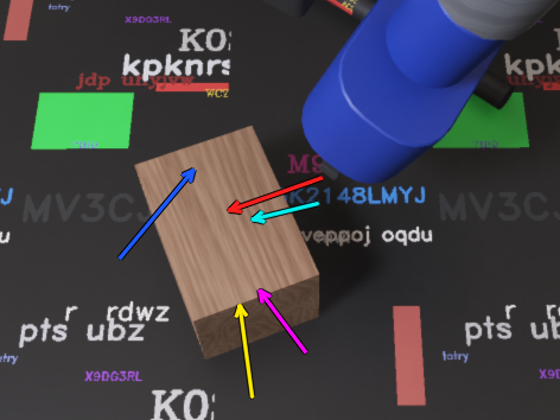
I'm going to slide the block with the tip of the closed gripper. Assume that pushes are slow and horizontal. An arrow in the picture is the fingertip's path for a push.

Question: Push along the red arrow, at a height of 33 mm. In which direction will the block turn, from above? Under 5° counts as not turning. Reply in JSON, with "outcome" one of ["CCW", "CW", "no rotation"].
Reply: {"outcome": "CCW"}
